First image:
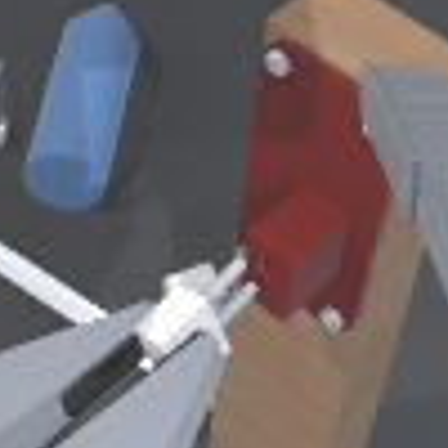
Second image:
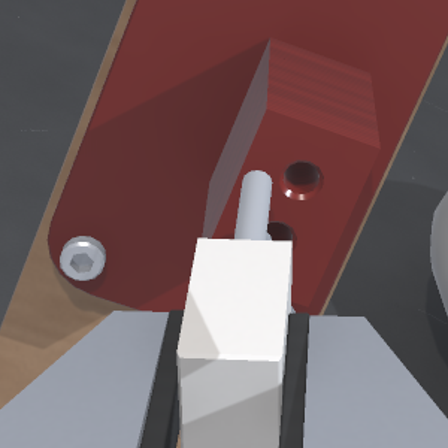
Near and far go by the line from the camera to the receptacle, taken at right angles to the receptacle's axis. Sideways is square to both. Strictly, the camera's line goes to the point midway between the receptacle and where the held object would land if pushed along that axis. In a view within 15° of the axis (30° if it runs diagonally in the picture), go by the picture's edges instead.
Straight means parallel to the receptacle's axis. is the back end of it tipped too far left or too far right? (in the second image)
left
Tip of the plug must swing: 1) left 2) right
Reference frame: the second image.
1
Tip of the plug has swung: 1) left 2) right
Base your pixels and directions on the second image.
2
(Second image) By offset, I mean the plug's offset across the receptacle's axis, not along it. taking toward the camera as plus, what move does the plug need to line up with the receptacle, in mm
-1.1 mm
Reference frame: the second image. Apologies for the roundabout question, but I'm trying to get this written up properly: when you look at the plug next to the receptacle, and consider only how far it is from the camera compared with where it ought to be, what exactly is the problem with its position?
It's too close to the camera
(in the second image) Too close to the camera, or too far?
Too close.
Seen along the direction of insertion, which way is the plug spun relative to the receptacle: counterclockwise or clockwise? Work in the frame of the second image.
It's spun counterclockwise.
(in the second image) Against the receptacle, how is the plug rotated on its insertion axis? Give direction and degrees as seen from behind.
Anticlockwise 21°
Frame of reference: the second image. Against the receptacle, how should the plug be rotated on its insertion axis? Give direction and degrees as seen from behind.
Clockwise 21°
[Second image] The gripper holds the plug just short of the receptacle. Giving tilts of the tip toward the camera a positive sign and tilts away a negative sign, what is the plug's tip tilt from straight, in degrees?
+10°
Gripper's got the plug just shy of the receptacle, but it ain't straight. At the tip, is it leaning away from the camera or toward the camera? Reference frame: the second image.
Toward
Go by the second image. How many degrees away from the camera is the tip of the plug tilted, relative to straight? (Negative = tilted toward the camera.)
-10°
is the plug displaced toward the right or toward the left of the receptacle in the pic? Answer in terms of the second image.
toward the left
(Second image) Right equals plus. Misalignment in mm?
-3.3 mm
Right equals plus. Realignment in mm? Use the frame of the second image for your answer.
3.3 mm
